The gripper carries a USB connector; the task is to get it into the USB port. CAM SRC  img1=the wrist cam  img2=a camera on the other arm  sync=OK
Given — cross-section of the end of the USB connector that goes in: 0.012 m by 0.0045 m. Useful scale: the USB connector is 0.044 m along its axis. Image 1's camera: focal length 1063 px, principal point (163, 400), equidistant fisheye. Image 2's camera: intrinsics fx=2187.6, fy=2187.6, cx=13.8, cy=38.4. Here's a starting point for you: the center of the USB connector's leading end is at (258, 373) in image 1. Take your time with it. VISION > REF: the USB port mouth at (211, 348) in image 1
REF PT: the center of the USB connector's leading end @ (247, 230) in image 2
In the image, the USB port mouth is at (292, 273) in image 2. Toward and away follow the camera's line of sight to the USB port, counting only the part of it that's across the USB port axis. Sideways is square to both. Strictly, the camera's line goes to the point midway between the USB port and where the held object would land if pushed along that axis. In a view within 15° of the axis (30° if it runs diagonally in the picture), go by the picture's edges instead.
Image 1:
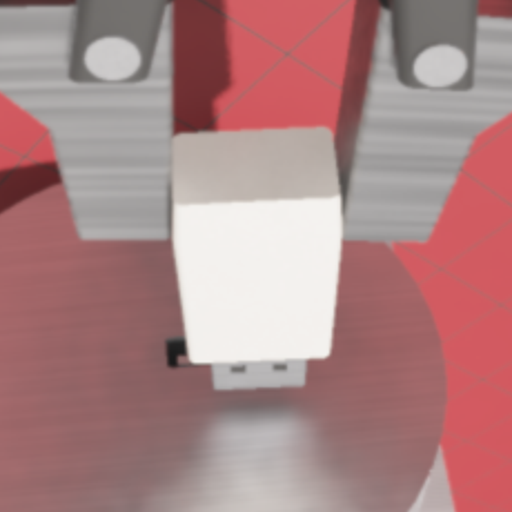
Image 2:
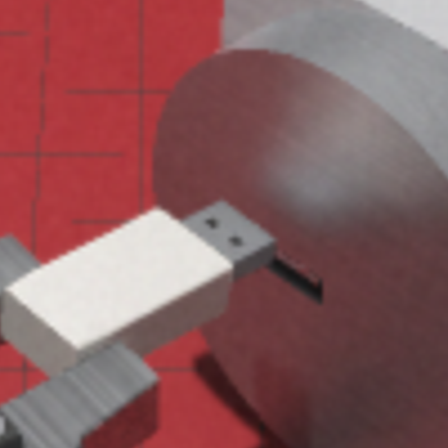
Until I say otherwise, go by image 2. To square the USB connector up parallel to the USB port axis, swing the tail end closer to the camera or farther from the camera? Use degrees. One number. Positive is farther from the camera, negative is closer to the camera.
5
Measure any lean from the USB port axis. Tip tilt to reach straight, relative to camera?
5° toward the camera.
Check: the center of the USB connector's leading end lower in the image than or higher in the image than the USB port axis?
higher
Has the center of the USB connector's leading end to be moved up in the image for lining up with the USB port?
no
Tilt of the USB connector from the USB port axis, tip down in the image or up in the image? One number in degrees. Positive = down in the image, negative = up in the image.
2
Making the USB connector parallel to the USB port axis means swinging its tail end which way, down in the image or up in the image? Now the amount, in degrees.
2° down
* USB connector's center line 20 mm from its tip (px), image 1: (257, 293)
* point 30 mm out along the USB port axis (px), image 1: (202, 204)
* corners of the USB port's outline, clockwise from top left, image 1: (164, 337), (254, 329), (259, 359), (167, 368)
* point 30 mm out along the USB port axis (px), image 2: (151, 361)
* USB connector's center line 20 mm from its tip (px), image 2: (155, 278)
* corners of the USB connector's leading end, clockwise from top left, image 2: (222, 198), (277, 239), (273, 261), (218, 221)
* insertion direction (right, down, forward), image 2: [0.77, -0.38, 0.51]
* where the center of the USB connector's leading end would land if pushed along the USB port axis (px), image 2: (268, 217)
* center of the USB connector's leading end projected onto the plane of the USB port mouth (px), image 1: (258, 391)
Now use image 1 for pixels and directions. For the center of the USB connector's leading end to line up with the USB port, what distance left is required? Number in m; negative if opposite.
0.0063
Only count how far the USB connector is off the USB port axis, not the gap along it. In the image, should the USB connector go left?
Yes
